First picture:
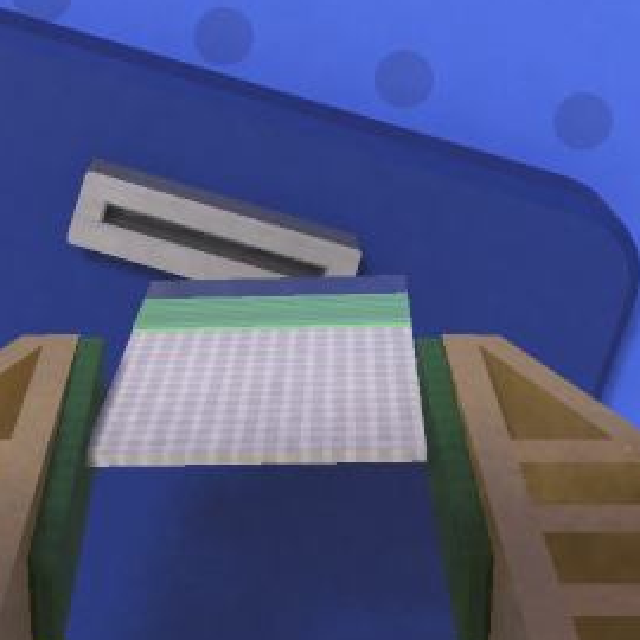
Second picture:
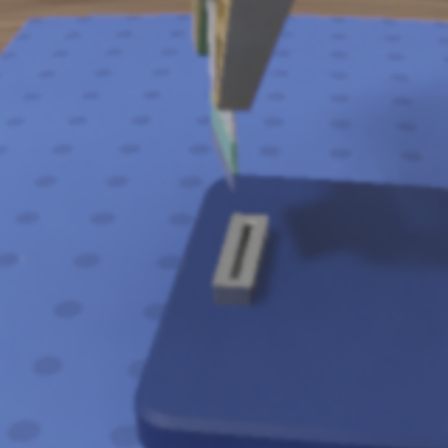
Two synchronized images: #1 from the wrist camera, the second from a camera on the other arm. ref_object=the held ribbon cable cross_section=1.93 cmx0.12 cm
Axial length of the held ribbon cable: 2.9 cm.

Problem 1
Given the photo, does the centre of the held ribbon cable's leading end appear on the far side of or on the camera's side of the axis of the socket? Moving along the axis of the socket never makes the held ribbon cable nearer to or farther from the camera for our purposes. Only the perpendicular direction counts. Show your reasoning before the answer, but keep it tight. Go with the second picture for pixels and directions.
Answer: The second picture: leading end at (225, 165), socket at (241, 248)
The first picture: leading end at (278, 285), socket at (214, 246)
Let g be the gap along the axis, d the offset away from the second picture's camera, and s the offset to the right in the second picture
s ≈ -2.6 mm
In the second picture it looks 15.0 mm out along the axis: 0.85 g + 0.52 d = 15.0
In the first picture it looks 5.1 mm across the axis (right is positive): 1.0 d - 0.04 s = 5.1
Solving: g = 14.6 mm, d = 5.0 mm
So: Far side
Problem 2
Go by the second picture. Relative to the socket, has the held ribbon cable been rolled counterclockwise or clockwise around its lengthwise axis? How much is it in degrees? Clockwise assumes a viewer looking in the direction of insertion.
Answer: Counterclockwise, 20 degrees
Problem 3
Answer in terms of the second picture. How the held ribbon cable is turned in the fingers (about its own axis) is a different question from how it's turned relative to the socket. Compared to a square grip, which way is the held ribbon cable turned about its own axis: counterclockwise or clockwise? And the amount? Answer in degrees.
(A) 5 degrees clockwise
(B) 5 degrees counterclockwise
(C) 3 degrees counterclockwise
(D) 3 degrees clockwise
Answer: C
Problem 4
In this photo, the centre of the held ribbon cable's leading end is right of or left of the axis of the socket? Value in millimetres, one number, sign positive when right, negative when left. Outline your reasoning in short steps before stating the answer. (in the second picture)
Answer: Leading end at (225, 165), socket at (241, 248)
Gap along the axis ≈ 14.5 mm
Pushed straight in, it lands at (227, 234)
Its miss has a component of 14.2 px left
Scale that way ≈ 5.41 px/mm
Offset = 14.2 / 5.41 = 2.6 mm
So: -2.6
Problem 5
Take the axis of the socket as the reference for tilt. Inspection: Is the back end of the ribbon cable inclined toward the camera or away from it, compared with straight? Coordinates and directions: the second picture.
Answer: The back end is inclined 4° toward the camera.
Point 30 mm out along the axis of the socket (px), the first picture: (199, 397)
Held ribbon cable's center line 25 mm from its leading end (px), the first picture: (257, 429)
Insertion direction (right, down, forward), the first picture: [0.00, -0.14, 0.99]
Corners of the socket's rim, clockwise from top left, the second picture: (244, 221), (253, 222), (238, 278), (229, 277)
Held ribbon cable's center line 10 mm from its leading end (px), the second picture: (223, 116)
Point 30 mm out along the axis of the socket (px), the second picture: (238, 96)
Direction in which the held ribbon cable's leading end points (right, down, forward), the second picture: [0.03, 0.72, 0.69]
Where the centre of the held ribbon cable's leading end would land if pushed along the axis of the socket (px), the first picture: (276, 225)
